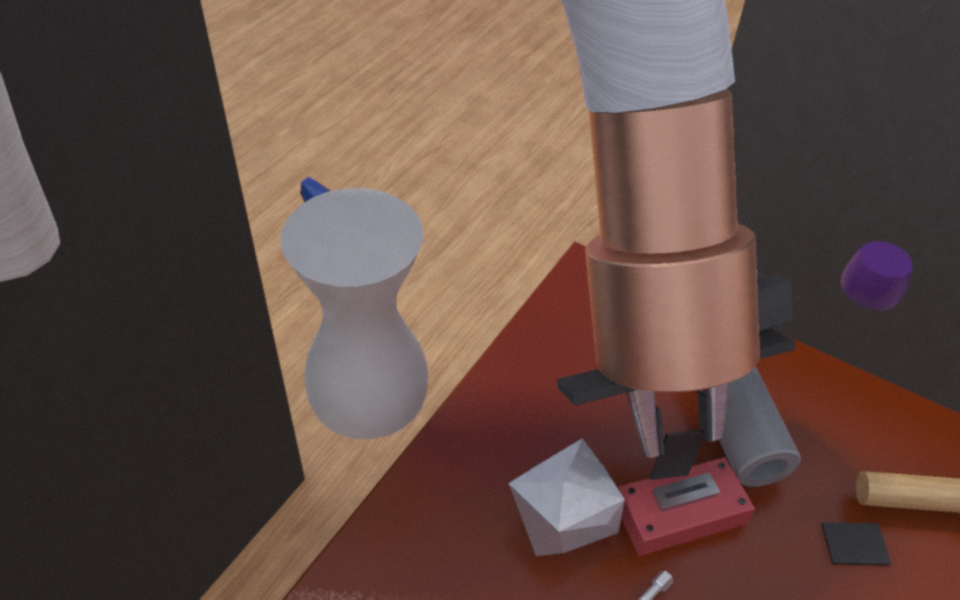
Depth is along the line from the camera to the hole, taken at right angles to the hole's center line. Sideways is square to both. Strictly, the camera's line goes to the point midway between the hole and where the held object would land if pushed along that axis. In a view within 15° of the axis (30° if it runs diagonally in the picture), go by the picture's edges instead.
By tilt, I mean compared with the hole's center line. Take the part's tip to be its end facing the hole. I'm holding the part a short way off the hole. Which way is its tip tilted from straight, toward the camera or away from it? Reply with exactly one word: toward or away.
toward
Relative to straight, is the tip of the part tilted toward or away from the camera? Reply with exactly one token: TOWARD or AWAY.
TOWARD
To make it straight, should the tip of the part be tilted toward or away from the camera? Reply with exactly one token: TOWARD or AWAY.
AWAY
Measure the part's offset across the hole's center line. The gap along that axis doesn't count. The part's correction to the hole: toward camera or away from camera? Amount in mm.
Toward camera, 1.2 mm.
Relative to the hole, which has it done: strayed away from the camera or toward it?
away
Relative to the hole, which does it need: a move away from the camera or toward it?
toward
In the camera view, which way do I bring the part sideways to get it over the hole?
To the right
